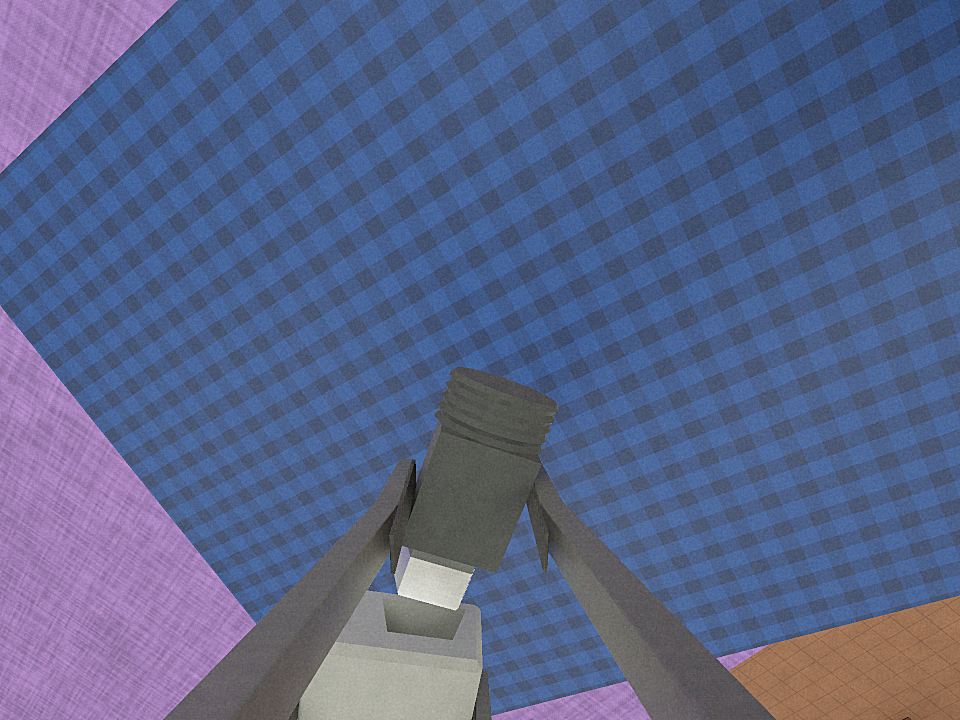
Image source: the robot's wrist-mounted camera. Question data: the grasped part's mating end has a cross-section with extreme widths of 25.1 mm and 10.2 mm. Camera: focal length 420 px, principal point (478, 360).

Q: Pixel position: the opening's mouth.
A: (422, 619)
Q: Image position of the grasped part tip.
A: (428, 590)
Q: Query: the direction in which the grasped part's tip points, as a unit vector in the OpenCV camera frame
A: [-0.34, 0.92, 0.18]
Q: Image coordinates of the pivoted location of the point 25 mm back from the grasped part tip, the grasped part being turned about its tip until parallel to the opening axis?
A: (440, 517)
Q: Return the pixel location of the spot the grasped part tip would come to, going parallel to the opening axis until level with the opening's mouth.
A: (419, 638)
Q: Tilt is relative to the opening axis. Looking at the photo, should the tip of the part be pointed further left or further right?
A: It should be pointed further right.
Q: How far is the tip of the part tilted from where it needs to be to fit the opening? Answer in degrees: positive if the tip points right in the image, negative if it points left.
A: -10°
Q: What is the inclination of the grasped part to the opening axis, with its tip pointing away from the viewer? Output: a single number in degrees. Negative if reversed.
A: 0
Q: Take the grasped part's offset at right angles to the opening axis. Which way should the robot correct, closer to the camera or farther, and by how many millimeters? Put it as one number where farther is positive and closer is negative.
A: +7.5 mm
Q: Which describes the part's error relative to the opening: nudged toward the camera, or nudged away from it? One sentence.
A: It's nudged toward the camera.
